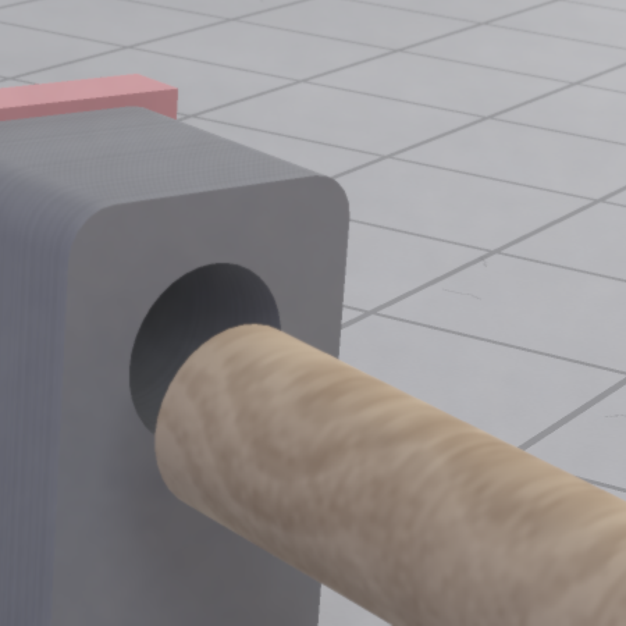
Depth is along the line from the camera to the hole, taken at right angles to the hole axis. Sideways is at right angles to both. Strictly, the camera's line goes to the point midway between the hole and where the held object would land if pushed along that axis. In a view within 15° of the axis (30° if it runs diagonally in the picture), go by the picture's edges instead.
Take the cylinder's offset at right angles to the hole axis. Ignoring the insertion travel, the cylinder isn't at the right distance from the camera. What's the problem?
It's too close to the camera.
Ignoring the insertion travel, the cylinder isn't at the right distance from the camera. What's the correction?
Move it farther from the camera.
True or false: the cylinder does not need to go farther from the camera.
False
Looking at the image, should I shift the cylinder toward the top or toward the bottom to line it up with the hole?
Shift it toward the top of the image.
